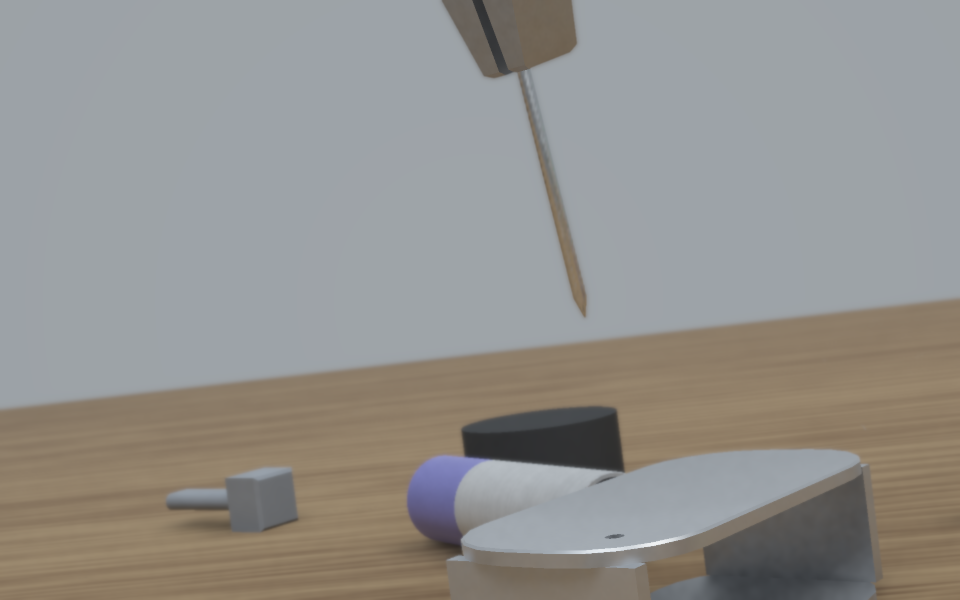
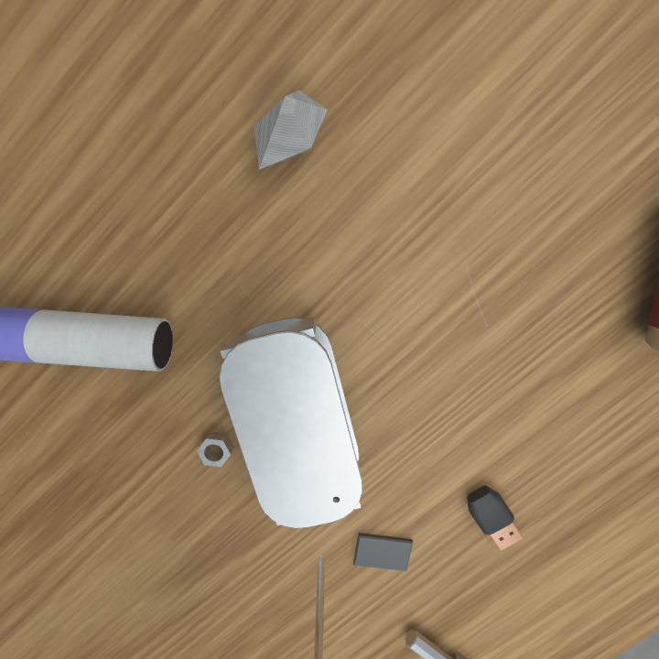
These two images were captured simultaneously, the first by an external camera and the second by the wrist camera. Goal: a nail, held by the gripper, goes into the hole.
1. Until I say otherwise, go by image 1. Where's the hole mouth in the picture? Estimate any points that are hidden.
[614, 536]
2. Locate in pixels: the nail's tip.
[585, 318]
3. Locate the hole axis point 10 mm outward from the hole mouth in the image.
[606, 469]
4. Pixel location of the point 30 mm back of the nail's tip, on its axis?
[536, 123]
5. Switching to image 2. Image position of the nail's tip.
[321, 554]
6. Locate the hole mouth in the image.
[336, 499]
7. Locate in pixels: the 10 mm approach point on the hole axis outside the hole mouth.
[336, 517]
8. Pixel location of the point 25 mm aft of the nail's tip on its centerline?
[318, 642]
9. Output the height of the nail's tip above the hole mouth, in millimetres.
32.1 mm
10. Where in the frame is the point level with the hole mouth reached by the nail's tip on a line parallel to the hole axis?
[323, 490]
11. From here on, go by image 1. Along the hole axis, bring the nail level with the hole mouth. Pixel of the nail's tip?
[611, 528]
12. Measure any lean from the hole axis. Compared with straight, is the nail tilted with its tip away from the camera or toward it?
It's tilted with its tip away from the camera.
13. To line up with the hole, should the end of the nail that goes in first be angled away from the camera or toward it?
toward
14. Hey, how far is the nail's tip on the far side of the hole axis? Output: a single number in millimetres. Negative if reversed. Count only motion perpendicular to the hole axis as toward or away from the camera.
6.6
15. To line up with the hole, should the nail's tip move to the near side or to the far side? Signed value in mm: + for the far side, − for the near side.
-6.6
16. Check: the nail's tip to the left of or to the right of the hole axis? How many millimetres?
left, 0.3 mm
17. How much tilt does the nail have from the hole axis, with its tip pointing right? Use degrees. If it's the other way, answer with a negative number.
7
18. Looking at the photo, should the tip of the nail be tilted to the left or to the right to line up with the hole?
To the left.
